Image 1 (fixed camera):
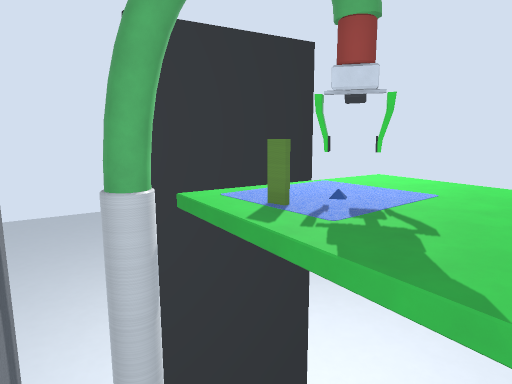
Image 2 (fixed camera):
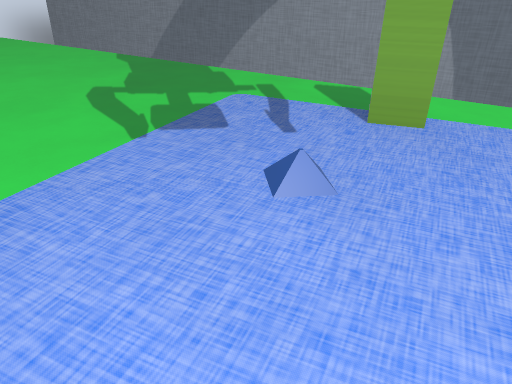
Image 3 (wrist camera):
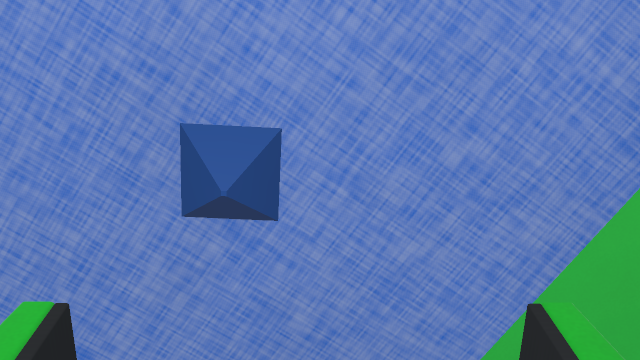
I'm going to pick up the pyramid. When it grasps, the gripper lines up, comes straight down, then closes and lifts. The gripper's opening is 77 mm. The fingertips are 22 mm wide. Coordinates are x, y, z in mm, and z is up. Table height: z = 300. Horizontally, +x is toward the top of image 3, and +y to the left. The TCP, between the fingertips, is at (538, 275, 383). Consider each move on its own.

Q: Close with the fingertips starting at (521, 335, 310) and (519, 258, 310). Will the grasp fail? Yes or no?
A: Yes

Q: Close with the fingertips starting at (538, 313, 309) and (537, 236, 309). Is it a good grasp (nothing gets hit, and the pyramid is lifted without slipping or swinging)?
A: No.

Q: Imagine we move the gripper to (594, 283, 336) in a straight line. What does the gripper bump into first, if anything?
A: Nothing

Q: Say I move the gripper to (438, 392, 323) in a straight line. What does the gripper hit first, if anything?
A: The tall block

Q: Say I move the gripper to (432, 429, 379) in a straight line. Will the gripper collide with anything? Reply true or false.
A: true
